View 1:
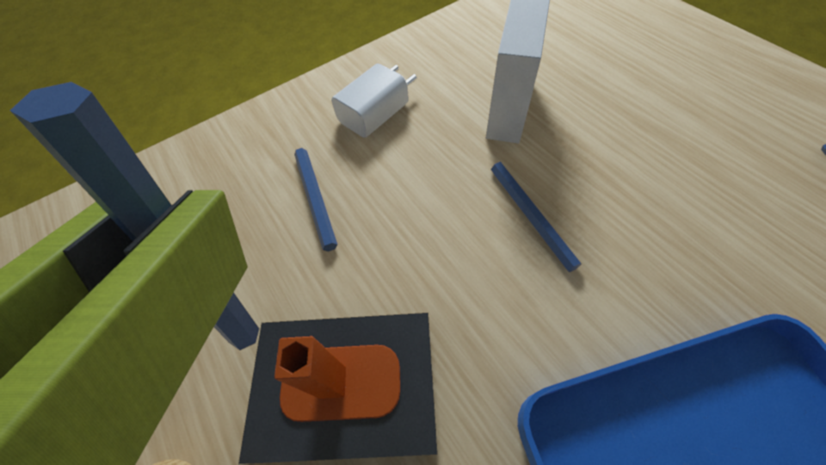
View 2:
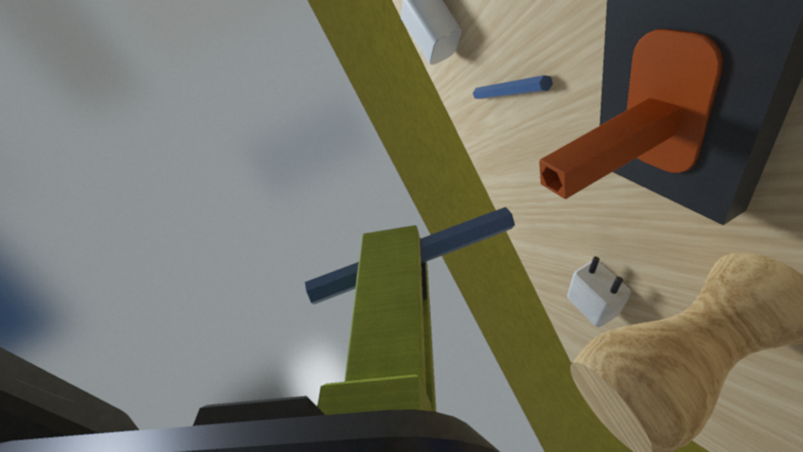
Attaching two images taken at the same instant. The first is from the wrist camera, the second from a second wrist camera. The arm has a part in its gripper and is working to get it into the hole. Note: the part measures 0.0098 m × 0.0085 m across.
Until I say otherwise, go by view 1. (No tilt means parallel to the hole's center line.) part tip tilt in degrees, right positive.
-5
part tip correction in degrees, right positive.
5
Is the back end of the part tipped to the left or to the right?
right
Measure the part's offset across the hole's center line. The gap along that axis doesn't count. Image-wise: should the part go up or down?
Down
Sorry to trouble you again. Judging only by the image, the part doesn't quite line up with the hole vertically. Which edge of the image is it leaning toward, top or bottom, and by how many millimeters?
Top, 2.8 mm
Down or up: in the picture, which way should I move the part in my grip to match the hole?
down
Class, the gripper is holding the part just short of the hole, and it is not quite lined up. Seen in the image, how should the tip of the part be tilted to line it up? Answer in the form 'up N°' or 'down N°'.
up 7°
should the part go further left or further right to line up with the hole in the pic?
further right
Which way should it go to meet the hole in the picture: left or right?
Right
